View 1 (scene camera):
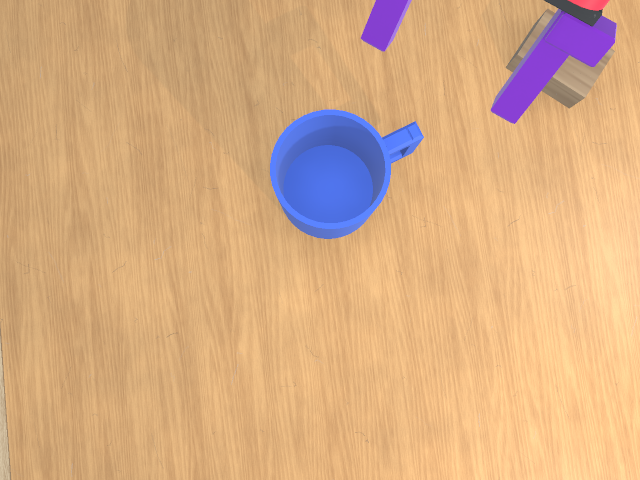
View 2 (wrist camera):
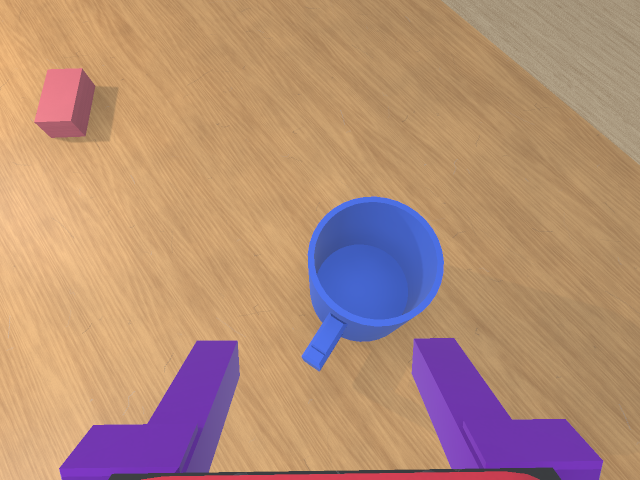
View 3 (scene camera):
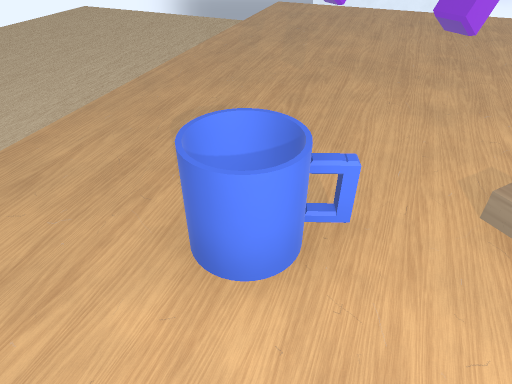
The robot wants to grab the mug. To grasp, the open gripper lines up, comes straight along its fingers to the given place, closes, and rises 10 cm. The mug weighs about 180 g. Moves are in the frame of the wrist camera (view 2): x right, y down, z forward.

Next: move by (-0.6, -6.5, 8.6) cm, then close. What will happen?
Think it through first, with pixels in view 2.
Open fingertips: (260, 194) and (364, 194)
Their height above the table: 8.0 cm
Way in: clear.
Between the pads: nothing. They close 0.1 cm short of it.
Answer: The fingers miss it, and close on air.

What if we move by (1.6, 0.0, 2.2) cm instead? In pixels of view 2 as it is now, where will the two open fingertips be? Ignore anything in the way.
(292, 339) and (439, 337)

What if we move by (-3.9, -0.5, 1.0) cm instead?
(140, 334) and (300, 332)
